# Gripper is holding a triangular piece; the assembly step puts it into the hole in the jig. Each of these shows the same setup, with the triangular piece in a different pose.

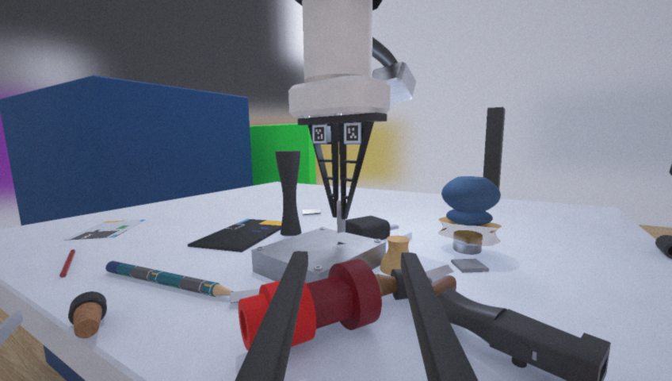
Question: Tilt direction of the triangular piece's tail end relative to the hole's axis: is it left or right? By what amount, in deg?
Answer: 0°
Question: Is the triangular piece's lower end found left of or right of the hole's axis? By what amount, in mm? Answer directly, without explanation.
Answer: 0.0 mm
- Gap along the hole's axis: 10.7 mm

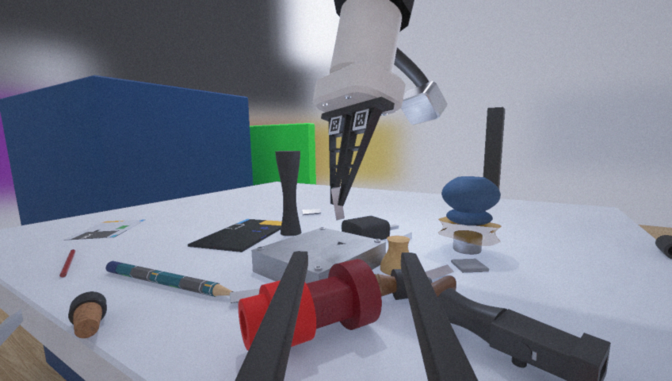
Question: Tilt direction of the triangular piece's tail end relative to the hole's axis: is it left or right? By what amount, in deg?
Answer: Left, 8°
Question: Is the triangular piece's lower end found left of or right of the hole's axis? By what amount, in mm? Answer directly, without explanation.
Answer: Left, 0.5 mm
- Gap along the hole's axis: 22.8 mm
